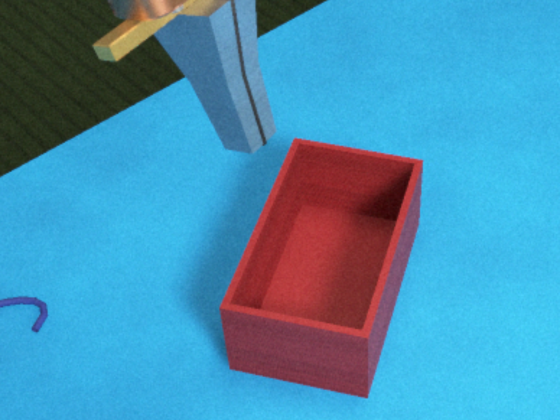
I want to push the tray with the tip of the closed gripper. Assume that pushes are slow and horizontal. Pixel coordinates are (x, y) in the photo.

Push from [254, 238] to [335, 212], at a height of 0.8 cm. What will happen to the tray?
It slides, and turns clockwise by about 25° (seen from above).
